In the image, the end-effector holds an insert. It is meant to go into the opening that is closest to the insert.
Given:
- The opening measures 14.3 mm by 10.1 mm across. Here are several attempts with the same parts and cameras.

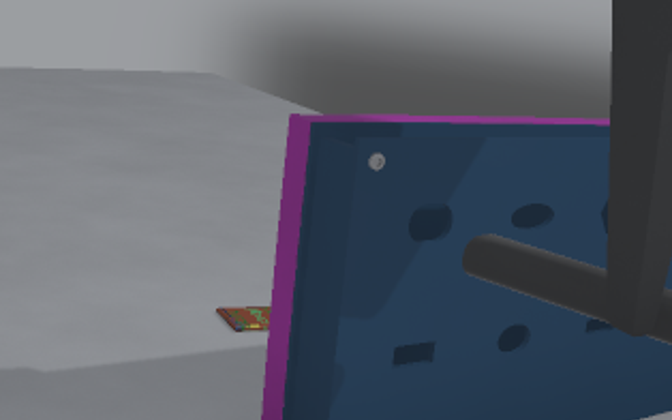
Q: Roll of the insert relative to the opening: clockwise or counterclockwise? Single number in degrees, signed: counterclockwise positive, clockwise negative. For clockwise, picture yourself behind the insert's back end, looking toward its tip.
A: 0
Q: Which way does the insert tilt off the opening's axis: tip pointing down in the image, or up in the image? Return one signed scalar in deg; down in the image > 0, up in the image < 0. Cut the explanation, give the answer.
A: 4
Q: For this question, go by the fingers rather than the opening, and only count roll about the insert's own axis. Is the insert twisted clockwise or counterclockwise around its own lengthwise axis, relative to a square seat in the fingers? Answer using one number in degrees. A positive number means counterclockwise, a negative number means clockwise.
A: 0
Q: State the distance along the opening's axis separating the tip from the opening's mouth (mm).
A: 27 mm

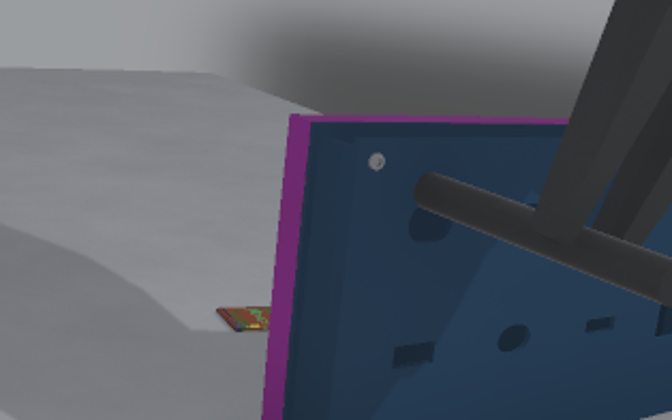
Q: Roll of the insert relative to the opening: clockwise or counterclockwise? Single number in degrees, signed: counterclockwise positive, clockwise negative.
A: -15
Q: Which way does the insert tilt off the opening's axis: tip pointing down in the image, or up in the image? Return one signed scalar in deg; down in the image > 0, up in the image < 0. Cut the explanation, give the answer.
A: 0
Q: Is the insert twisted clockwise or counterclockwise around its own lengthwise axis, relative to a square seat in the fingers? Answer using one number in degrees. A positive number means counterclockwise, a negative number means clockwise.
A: 14
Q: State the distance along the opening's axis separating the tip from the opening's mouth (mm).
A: 0 mm

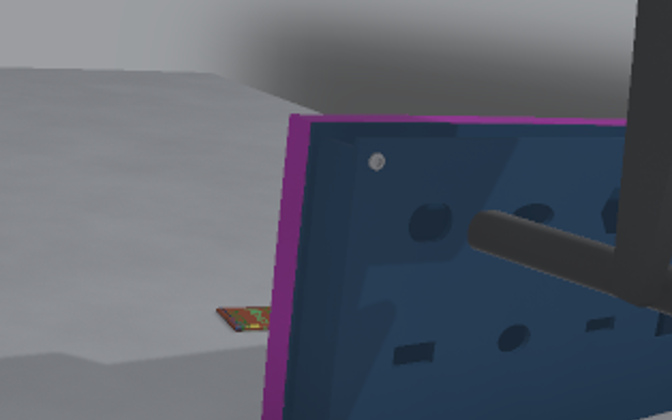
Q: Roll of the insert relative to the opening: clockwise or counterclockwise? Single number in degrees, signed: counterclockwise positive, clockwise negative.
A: -2
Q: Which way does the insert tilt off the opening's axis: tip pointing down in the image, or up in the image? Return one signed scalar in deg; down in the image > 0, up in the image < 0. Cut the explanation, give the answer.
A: 3
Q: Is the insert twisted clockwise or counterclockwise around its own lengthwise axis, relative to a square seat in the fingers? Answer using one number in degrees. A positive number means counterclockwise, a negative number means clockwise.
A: 0
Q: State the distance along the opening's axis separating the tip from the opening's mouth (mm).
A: 20 mm

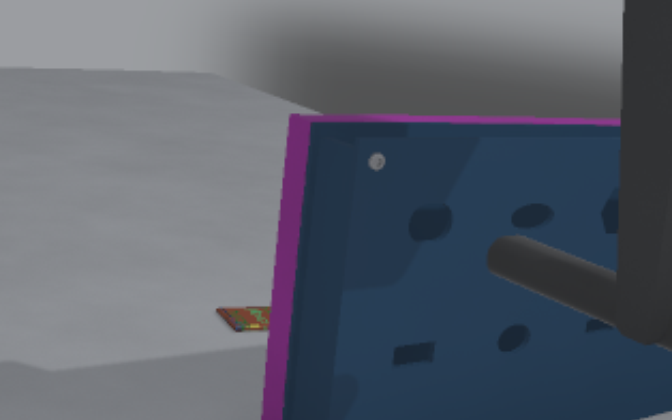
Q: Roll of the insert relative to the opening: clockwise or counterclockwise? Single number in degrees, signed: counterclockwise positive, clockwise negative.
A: 0
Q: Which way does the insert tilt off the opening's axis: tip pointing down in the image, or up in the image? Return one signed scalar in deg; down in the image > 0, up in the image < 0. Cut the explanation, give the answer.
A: 0
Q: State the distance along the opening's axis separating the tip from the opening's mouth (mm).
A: 29 mm

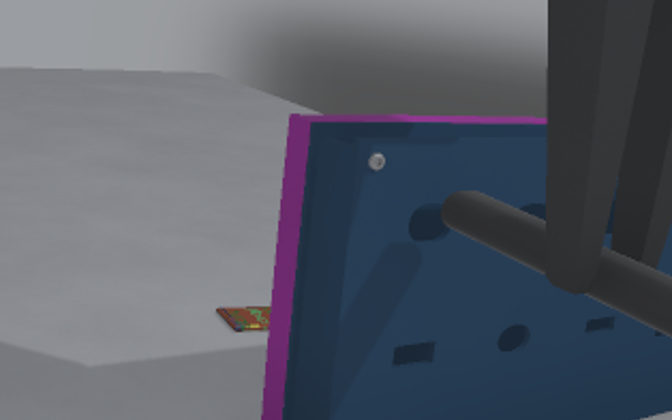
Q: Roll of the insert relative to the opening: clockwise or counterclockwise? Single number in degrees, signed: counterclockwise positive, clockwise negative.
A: 0
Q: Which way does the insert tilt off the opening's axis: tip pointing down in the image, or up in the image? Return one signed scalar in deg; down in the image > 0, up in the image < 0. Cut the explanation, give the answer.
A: -3
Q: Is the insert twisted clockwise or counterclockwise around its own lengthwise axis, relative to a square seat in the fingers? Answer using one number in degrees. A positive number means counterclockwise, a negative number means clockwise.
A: 0
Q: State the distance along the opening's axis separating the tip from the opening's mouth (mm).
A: 11 mm

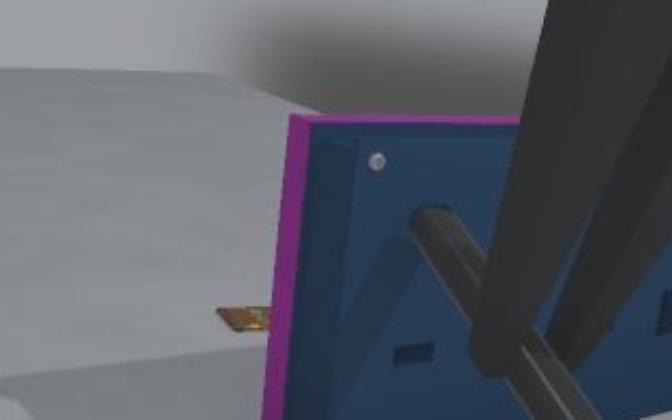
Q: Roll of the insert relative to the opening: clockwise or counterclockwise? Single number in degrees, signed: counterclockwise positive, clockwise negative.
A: -8
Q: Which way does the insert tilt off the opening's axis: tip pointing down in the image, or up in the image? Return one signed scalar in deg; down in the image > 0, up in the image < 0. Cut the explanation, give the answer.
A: -23
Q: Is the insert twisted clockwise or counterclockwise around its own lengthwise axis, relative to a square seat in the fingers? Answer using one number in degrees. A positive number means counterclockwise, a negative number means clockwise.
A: -8
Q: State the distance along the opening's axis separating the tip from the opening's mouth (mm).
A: 5 mm

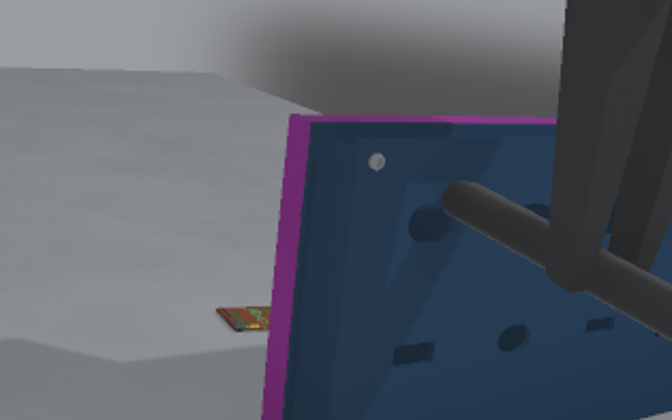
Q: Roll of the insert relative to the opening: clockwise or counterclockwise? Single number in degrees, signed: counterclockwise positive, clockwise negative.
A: -8
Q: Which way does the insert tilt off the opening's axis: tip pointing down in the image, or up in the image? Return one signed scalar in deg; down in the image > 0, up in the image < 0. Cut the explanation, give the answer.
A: -5
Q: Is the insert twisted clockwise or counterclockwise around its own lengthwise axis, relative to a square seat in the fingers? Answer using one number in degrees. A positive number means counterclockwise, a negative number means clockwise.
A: -8
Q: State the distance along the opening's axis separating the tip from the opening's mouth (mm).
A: 1 mm
